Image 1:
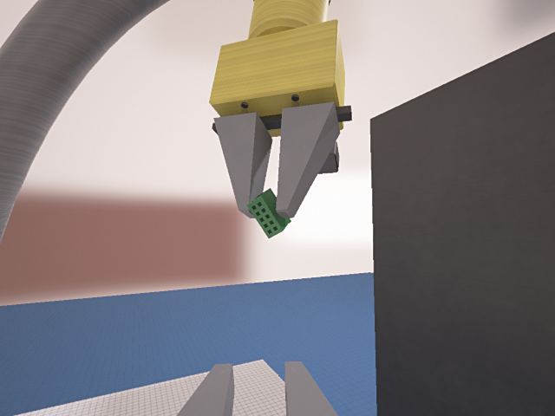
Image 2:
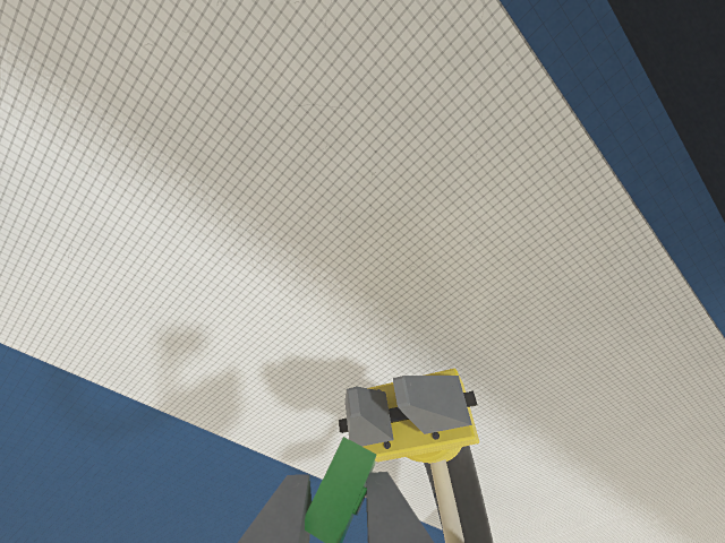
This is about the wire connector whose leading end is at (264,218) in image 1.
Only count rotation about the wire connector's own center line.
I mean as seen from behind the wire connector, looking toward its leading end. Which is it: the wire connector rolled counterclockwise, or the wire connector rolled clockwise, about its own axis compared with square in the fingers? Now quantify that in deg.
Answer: clockwise, 28°

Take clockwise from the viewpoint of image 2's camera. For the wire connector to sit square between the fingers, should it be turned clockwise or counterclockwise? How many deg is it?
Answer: counterclockwise, 28°

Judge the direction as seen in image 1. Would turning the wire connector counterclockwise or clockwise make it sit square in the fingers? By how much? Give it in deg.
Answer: clockwise, 28°

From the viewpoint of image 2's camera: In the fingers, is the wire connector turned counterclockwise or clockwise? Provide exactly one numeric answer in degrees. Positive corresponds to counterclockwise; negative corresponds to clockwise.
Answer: -28

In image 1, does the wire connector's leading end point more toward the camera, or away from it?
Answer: toward
